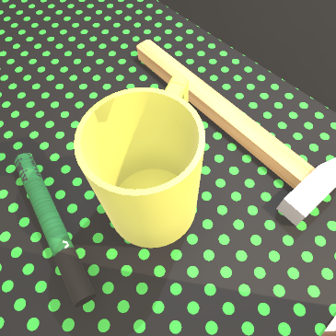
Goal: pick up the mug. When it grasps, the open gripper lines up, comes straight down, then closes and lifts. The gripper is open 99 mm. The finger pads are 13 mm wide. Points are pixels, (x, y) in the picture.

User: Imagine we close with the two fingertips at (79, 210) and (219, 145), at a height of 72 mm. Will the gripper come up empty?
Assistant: No.
